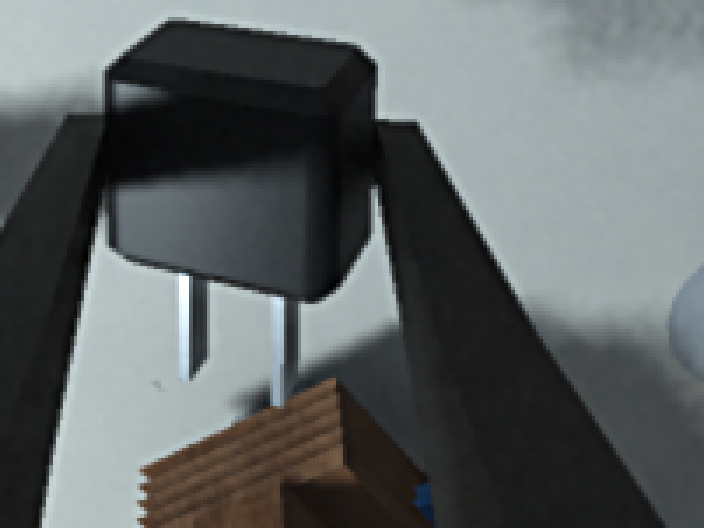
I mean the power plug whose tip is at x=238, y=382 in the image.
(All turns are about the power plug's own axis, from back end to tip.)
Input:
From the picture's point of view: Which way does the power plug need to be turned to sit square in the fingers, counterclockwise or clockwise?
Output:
counterclockwise
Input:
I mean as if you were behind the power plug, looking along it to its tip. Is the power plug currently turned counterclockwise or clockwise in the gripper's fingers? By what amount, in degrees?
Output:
21° clockwise
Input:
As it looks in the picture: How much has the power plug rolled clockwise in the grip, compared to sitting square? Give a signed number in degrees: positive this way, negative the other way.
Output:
+21
